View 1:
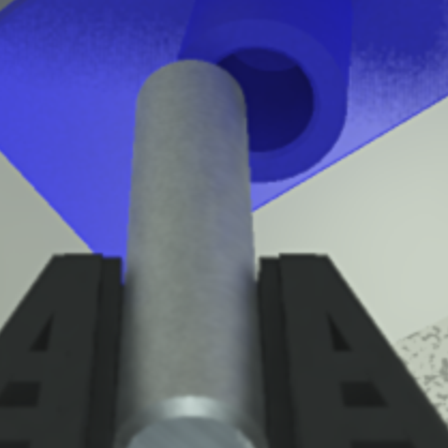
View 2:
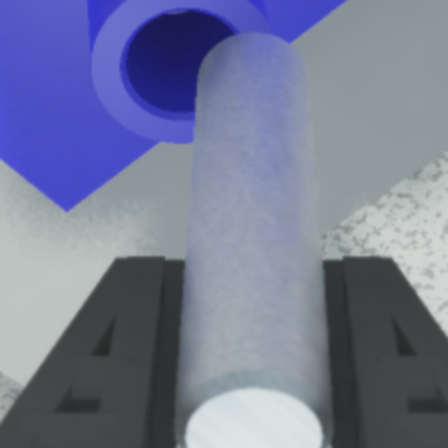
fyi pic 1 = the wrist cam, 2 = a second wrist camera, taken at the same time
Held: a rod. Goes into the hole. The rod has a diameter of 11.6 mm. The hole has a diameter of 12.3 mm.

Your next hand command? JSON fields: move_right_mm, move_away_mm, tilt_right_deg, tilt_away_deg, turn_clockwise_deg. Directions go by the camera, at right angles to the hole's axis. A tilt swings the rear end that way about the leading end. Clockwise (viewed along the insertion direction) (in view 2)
{"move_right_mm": -6.7, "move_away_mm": -1.7, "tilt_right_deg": 7, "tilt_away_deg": 5, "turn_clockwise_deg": 0}
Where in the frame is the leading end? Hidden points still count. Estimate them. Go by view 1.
(190, 104)
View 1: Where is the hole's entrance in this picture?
(256, 104)
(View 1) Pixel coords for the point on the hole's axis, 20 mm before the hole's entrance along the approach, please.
(239, 200)
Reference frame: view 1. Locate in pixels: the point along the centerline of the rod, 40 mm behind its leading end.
(190, 357)
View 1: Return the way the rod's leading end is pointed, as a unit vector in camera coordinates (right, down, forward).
[0.00, -0.65, 0.76]
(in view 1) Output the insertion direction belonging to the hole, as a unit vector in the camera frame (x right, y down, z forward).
[0.13, -0.60, 0.79]
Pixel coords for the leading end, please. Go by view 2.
(253, 79)
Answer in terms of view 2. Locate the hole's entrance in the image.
(185, 66)
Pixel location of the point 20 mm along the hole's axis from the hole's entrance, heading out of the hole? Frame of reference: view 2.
(204, 184)
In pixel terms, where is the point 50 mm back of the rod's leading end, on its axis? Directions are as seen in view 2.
(253, 423)
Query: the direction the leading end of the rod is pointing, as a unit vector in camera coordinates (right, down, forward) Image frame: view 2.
[0.00, -0.65, 0.76]
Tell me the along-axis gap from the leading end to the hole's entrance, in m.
0.002 m
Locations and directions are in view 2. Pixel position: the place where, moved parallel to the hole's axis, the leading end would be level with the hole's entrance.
(251, 67)
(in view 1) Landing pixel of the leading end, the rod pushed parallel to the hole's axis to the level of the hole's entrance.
(193, 95)
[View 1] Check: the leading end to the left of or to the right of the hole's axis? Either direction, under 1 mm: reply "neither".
Left
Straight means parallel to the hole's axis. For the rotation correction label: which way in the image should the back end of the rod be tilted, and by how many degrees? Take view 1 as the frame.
Left, 8°
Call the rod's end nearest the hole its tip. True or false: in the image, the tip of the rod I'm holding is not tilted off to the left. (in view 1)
False
